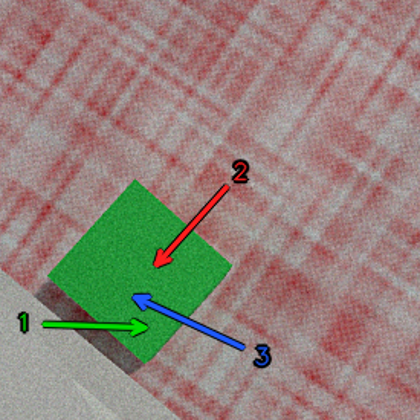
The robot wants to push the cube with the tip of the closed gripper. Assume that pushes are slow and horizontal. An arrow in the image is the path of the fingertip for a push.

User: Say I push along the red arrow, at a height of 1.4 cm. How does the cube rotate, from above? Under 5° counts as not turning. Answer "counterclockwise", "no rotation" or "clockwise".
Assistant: no rotation
